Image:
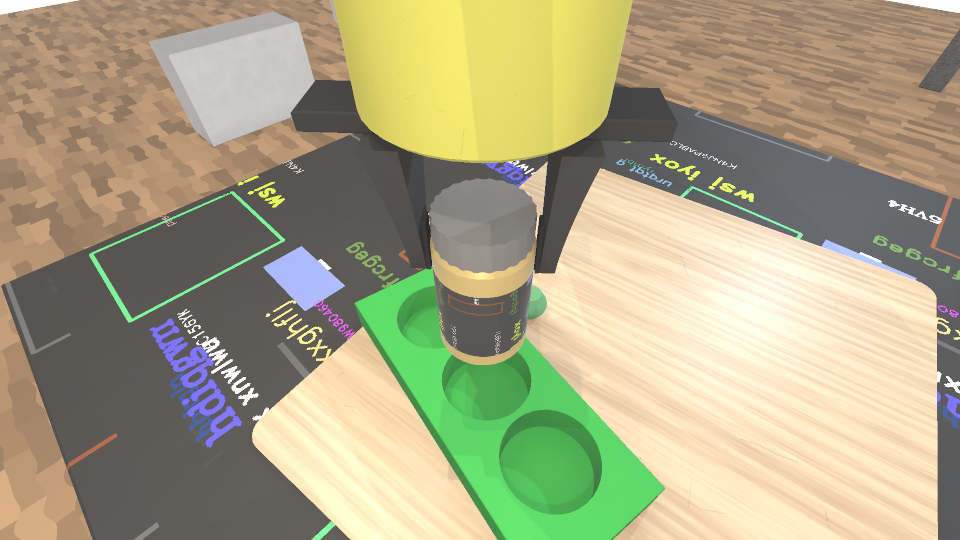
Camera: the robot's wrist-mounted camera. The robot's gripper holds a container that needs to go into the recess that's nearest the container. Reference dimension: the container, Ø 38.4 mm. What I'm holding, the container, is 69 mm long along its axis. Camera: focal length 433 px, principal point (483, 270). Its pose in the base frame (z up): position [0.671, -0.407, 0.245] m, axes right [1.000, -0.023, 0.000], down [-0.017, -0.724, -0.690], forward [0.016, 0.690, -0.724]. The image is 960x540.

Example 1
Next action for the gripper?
It's lined up and straight, so guide it straight in.
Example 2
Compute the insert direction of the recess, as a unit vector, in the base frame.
[0.00, 0.00, -1.00]
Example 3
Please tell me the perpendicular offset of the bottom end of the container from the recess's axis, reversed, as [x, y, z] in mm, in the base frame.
[1.7, -1.2, 0.0]
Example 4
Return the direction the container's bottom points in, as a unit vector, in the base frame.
[0.00, 0.00, -1.00]
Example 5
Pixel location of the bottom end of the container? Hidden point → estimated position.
(483, 330)
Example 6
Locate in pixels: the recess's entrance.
(486, 377)
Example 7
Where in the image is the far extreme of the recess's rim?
(486, 340)
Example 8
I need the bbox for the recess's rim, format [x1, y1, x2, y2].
[442, 340, 531, 420]
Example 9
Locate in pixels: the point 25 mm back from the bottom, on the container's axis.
(483, 294)
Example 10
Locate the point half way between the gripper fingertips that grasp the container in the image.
(483, 265)
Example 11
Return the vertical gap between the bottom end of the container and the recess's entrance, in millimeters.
39.6 mm
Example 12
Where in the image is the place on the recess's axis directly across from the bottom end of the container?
(487, 332)
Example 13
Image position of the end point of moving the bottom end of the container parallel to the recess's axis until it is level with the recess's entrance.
(483, 375)
